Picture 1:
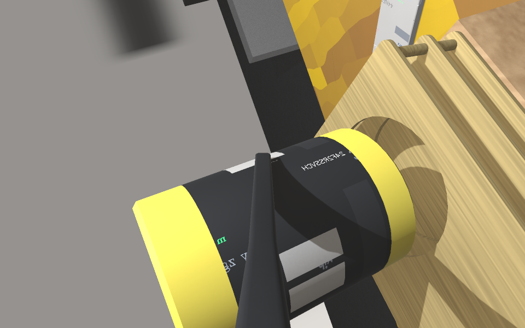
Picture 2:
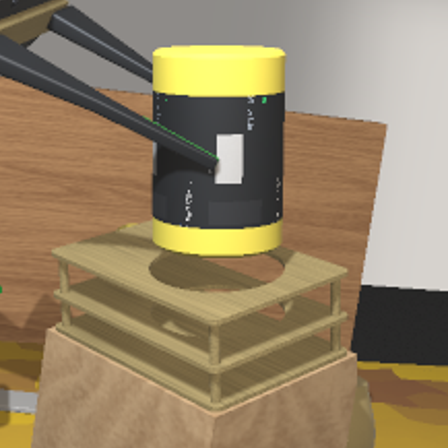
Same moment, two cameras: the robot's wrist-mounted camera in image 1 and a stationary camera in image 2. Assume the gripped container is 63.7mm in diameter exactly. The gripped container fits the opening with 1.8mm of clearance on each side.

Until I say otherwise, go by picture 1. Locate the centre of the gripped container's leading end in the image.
[364, 193]

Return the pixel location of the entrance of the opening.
[384, 187]

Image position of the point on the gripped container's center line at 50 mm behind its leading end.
[268, 236]

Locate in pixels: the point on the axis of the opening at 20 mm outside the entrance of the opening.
[350, 198]

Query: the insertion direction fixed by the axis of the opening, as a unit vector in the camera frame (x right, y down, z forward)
[0.88, -0.22, 0.41]

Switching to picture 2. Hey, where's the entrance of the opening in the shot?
[216, 266]

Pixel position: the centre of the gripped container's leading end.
[216, 243]

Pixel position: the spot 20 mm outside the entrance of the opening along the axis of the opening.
[215, 228]

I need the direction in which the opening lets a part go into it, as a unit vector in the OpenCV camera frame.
[0.04, 0.97, 0.25]

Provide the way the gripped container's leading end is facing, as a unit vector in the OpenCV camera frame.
[0.00, 0.99, 0.15]

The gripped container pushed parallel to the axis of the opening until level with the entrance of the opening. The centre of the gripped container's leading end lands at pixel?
[217, 266]

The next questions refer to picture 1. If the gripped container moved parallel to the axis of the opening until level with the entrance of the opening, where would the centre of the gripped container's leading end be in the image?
[383, 187]

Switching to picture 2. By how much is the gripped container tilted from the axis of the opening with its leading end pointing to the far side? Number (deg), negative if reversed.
-6

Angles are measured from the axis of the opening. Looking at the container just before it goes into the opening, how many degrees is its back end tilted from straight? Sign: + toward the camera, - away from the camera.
-6°

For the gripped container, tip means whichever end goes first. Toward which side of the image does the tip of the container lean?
Left

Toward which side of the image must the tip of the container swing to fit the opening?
Right
